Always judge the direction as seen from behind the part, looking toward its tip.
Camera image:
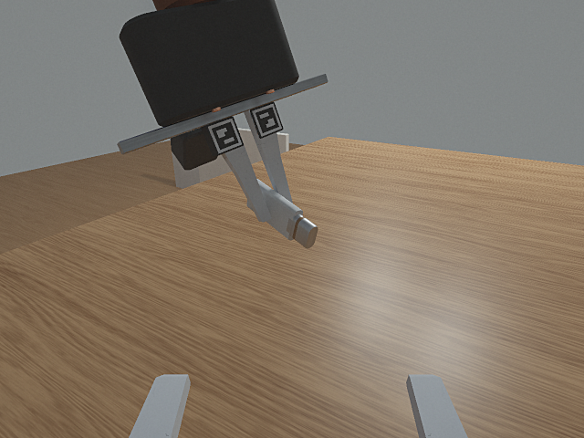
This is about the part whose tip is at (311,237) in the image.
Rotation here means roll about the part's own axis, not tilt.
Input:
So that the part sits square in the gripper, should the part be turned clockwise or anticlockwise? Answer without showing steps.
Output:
clockwise
